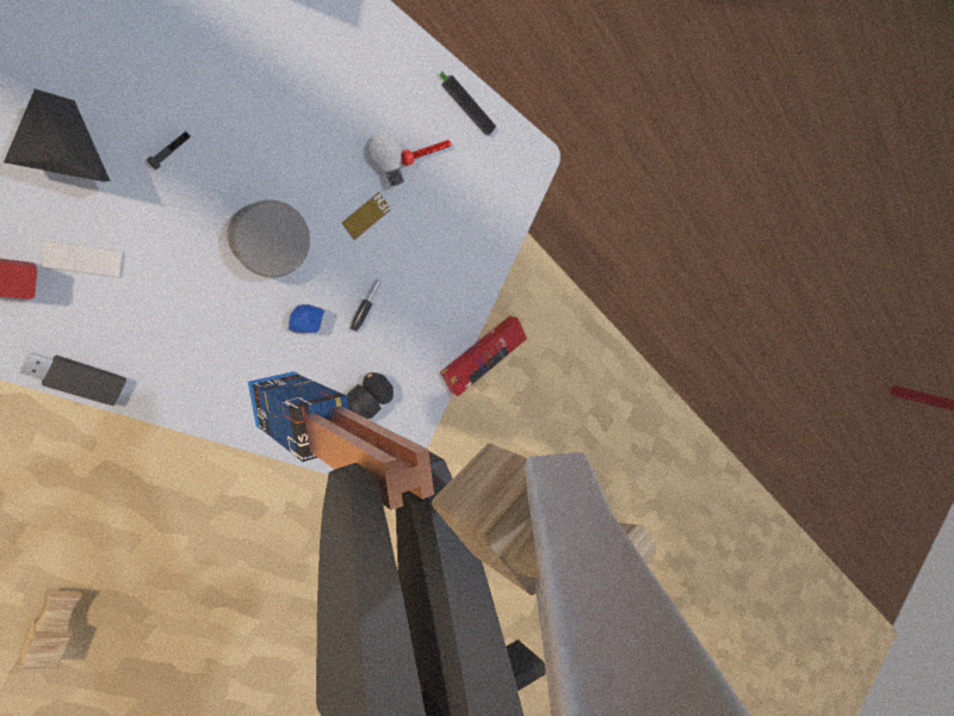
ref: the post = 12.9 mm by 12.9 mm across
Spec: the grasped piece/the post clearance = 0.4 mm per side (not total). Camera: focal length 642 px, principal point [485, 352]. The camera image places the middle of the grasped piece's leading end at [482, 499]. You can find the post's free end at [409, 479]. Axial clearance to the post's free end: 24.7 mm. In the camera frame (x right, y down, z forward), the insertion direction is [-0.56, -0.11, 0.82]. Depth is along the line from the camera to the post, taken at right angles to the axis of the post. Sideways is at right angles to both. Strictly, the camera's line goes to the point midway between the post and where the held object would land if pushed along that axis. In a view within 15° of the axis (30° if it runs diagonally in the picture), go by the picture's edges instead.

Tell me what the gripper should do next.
Swing the grasped piece's rear end 2° away from the camera, pivoting on its leading end. Turn it 29° clockwise, as seen from its rear end. Move the grasped piece 4.5 mm down in the image and 4.4 mm towards the camera. Then push it straight on.

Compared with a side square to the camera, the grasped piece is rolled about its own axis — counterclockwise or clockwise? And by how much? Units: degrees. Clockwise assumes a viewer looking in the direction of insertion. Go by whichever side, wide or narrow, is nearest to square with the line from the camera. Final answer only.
19° clockwise

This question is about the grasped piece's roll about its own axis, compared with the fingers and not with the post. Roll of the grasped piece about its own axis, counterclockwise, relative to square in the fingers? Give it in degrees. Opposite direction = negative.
29

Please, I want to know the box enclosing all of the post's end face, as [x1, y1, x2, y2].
[384, 450, 433, 508]

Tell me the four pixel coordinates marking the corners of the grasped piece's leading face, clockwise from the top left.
[489, 439], [530, 496], [475, 558], [429, 502]

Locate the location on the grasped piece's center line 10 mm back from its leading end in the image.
[506, 512]

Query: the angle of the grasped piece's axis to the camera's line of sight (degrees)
37

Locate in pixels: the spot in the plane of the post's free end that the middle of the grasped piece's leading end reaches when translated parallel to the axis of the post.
[430, 470]

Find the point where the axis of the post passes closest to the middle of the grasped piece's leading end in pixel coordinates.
[459, 509]
